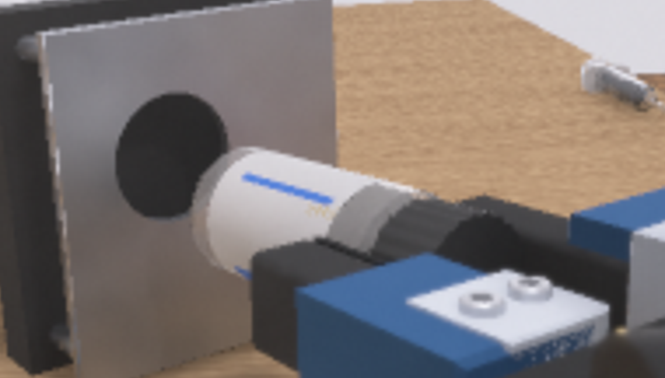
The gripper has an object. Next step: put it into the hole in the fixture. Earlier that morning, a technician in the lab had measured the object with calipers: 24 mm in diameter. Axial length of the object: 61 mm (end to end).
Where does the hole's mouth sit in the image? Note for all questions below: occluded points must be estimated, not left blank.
(173, 157)
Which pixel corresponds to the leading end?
(236, 206)
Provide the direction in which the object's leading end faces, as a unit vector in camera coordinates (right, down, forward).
[-0.59, -0.20, 0.78]
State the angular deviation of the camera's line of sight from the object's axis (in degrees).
38
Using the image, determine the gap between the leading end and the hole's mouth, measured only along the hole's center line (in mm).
19.6
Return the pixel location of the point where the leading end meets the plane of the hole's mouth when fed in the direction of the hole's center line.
(184, 187)
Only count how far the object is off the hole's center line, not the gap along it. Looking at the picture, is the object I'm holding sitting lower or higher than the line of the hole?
lower
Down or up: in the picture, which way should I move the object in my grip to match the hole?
up
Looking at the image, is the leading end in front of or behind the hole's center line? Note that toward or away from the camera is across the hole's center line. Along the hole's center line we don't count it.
behind
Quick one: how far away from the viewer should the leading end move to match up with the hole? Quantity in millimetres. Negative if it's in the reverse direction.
-4.9
